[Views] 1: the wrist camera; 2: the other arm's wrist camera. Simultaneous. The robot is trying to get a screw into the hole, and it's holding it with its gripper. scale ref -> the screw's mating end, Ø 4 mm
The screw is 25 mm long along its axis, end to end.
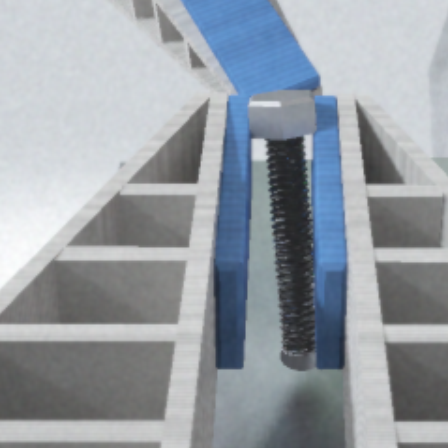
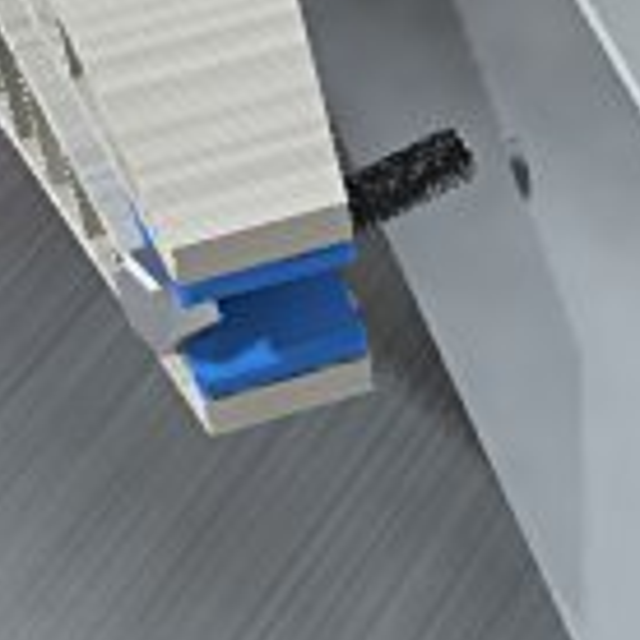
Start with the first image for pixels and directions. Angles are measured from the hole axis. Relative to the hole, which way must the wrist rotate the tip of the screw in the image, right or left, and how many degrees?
Left, 4 degrees

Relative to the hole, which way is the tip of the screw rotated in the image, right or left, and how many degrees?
Right, 4 degrees

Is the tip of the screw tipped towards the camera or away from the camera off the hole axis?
Towards

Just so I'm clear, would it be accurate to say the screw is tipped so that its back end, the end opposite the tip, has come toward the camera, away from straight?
No

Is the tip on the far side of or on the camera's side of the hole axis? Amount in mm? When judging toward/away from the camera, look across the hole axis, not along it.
Camera's side, 2.8 mm
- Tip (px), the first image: (301,348)
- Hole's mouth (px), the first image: (301,355)
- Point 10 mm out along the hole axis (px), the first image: (300,274)
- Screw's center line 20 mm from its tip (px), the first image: (285,146)
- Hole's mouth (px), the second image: (520,169)
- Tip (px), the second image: (458,154)
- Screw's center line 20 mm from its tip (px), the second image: (207,277)
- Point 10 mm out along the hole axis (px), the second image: (375,206)
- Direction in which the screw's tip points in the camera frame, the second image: [0.77, -0.45, 0.44]
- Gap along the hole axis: 3.4 mm
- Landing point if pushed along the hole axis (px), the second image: (506,142)
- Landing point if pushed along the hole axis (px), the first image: (302,375)

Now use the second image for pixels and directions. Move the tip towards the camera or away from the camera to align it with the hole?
Towards

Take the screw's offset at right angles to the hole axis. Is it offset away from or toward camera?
Away

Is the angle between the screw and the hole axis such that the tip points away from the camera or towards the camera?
Away

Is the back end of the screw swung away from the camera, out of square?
No
